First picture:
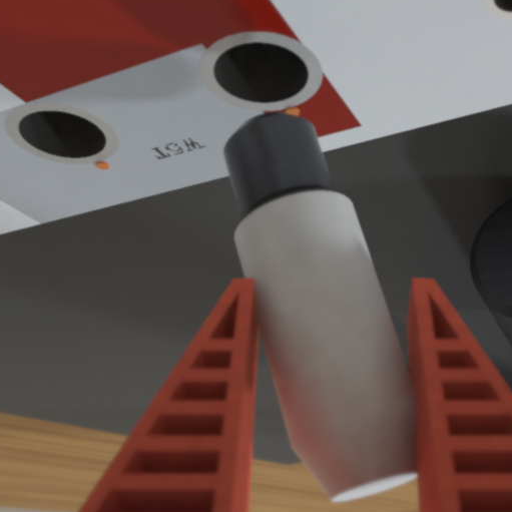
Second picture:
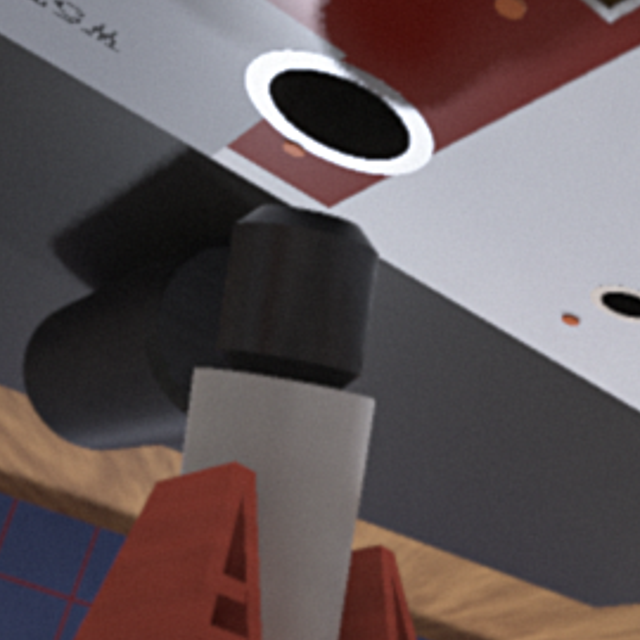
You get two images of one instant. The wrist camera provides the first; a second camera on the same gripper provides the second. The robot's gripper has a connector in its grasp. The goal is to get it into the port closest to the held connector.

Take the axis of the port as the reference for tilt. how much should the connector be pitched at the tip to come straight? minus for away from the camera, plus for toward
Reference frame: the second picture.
-11°

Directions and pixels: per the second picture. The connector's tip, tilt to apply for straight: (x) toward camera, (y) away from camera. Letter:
y

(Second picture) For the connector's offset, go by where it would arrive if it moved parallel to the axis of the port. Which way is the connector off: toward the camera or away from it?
Away from the camera, 0.7 mm.

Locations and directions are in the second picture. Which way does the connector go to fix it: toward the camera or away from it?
Toward the camera, 0.7 mm.

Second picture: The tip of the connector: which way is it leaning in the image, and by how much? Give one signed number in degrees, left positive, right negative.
11°
